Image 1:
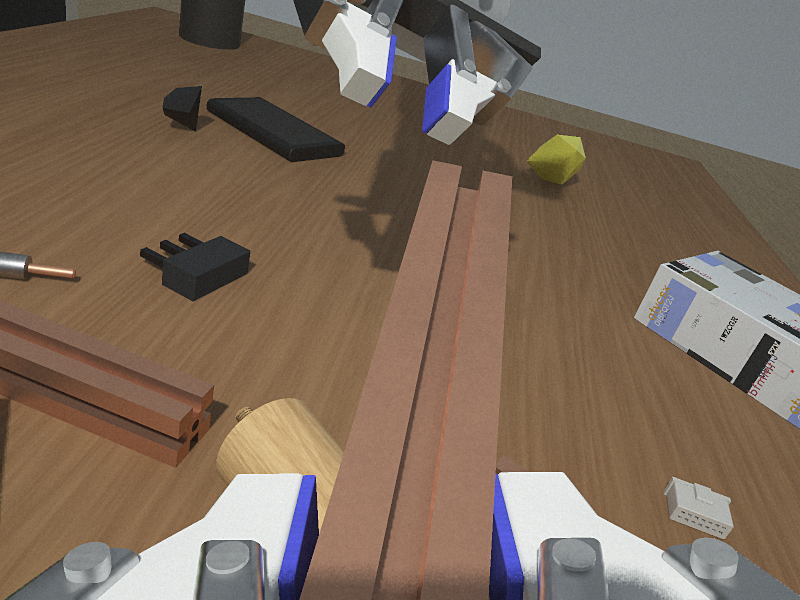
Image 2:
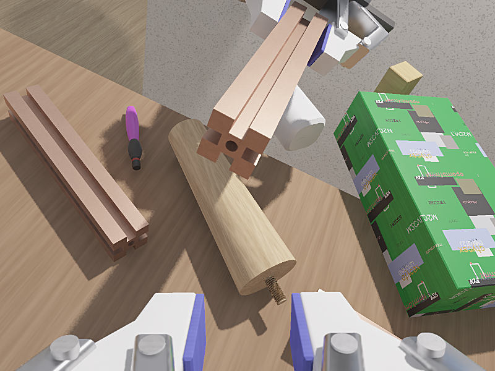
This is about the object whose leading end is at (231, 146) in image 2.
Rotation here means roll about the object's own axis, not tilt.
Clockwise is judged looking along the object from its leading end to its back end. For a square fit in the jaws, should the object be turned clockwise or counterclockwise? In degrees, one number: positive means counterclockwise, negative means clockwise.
-8
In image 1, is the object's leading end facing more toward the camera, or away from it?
Away
